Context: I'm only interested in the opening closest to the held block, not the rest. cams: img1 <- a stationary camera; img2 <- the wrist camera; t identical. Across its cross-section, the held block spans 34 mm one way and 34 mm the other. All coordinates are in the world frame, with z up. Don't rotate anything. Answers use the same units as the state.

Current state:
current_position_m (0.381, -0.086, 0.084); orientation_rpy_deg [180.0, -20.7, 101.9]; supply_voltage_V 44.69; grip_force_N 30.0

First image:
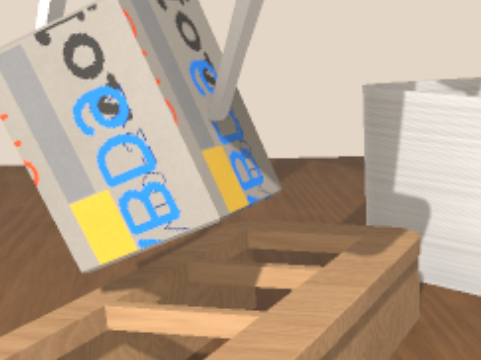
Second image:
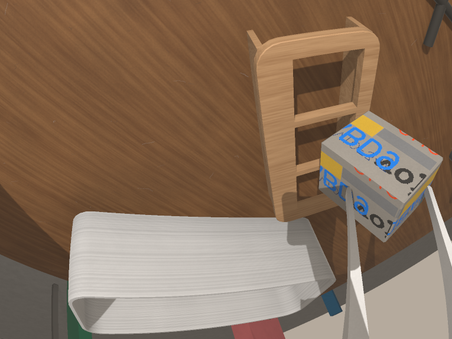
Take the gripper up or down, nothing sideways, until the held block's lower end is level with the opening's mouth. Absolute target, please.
(0.381, -0.086, 0.070)
